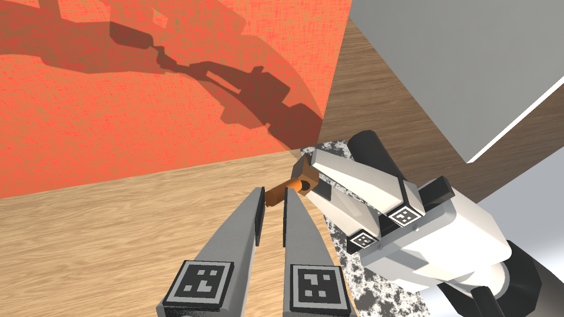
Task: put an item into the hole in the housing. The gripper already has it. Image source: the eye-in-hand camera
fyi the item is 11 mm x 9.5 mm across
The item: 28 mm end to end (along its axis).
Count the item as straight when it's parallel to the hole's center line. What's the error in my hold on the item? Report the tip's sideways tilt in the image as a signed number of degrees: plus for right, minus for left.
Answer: 28°
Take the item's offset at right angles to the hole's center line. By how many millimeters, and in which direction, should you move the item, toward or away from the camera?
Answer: 2.7 mm away from the camera
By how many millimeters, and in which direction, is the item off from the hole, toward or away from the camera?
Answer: 2.7 mm toward the camera
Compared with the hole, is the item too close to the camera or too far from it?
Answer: Too close
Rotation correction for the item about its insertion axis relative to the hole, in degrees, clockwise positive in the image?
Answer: +11
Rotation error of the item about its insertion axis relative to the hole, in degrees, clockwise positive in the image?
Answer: -11
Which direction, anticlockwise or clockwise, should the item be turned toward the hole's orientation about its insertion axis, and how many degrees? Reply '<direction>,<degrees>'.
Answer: clockwise,11
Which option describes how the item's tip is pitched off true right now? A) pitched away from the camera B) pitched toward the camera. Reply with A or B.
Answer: A
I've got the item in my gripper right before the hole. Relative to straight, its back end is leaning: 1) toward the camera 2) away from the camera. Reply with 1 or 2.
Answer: 1
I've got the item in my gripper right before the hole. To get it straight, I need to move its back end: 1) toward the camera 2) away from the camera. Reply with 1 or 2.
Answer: 2
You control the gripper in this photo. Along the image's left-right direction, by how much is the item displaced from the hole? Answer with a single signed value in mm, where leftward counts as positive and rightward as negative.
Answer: +5.0 mm
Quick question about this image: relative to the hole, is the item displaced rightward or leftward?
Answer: It's displaced leftward.
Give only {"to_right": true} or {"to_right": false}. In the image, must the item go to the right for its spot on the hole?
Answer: {"to_right": true}
